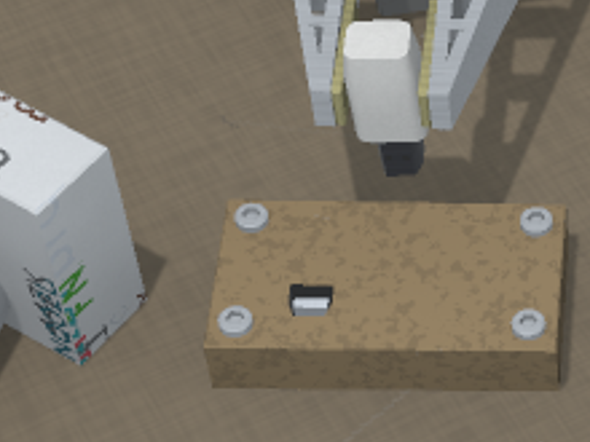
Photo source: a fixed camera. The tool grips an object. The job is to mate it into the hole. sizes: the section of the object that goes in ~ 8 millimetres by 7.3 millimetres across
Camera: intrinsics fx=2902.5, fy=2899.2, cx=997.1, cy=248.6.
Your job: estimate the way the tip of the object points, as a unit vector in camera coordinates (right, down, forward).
[-0.02, 0.63, 0.78]
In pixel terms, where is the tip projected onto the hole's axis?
[305, 276]
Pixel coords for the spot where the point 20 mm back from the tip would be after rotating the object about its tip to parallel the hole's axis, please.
[393, 95]
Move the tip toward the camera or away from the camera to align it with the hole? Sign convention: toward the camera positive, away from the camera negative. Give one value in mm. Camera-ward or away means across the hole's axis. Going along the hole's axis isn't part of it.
+24.7
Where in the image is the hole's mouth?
[310, 300]
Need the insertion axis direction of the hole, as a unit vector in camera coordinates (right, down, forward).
[-0.07, 0.63, 0.78]
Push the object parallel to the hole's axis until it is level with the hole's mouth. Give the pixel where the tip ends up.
[406, 187]
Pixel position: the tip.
[403, 162]
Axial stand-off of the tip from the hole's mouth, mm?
7.5 mm
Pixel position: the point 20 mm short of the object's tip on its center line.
[388, 94]
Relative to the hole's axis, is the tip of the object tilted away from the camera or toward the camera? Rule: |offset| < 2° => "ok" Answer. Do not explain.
ok
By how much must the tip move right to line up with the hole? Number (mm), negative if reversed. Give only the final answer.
-21.5
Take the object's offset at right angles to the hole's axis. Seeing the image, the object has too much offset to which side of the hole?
The right
